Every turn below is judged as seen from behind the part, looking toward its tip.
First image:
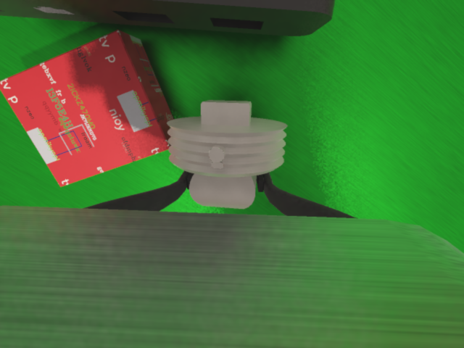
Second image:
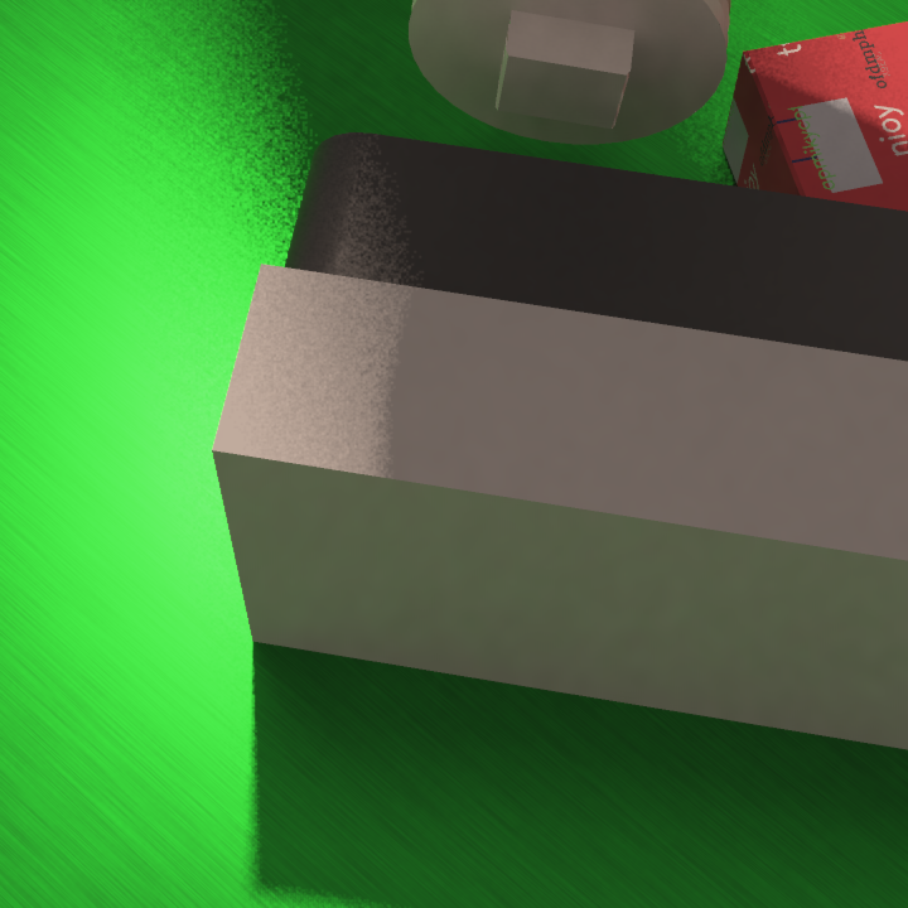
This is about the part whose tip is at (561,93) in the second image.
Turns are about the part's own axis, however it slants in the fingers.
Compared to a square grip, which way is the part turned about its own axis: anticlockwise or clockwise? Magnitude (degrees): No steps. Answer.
Anticlockwise, 5 deg
